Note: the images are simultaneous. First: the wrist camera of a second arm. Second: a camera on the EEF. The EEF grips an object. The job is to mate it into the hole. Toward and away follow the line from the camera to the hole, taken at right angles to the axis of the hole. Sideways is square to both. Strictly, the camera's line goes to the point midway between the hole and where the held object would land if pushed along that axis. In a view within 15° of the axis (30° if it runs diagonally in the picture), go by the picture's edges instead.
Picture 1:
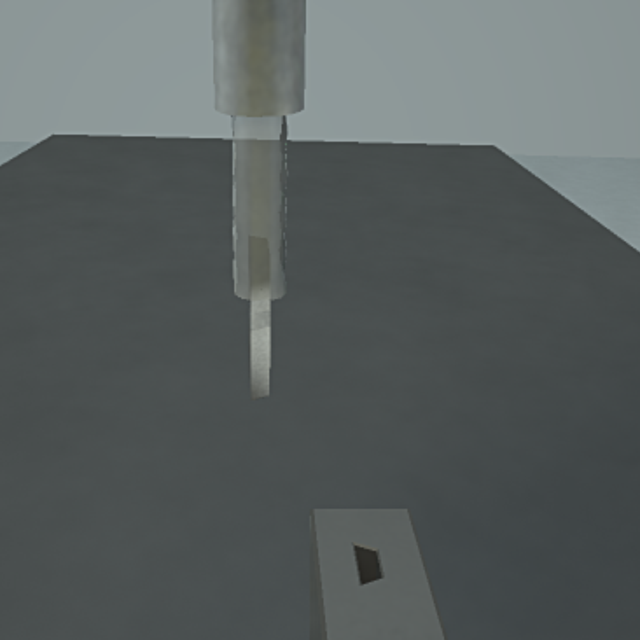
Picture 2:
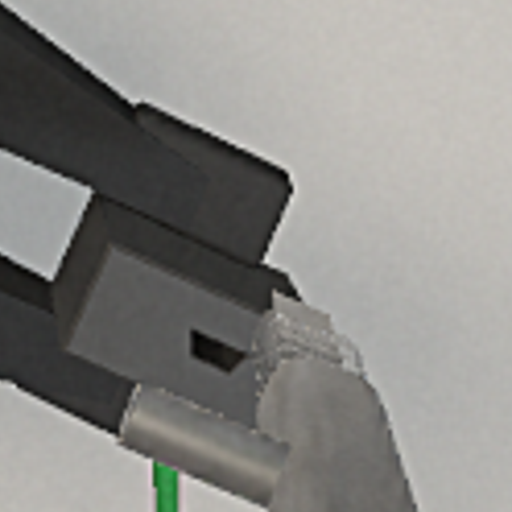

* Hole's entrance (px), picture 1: (368, 562)
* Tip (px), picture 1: (259, 385)
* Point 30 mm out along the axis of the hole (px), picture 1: (373, 267)
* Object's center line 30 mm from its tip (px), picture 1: (258, 65)
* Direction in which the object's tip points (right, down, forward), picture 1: [0.01, 0.95, 0.32]
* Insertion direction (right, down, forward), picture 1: [0.02, 0.98, 0.21]
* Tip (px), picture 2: (296, 311)
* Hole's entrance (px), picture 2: (215, 353)
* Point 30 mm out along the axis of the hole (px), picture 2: (266, 484)
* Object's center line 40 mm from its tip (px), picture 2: (336, 486)
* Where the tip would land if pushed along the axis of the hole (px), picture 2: (262, 249)
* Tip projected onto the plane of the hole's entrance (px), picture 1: (261, 561)
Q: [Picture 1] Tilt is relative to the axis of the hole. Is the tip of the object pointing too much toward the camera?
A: No
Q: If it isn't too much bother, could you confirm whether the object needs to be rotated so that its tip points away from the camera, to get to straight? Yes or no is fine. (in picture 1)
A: No
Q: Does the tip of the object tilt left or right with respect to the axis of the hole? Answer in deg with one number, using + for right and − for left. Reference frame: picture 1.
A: -1
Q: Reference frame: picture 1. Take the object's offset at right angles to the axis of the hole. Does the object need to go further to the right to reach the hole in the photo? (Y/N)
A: Y
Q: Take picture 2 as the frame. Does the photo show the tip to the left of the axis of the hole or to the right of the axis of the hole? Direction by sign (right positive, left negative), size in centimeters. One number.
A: +0.8
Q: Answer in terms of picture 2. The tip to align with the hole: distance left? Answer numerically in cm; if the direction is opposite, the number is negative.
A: +0.8
